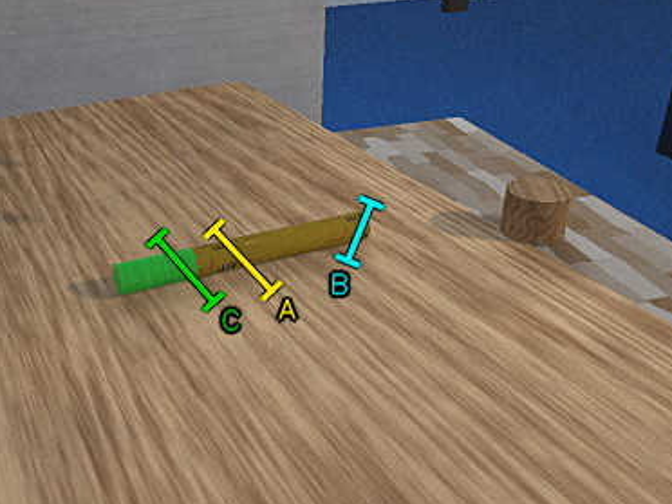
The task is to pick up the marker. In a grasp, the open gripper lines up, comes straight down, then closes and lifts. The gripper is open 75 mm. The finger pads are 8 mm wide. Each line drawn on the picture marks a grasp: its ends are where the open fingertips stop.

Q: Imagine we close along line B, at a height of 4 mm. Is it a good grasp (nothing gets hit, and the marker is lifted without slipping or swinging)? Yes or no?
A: No
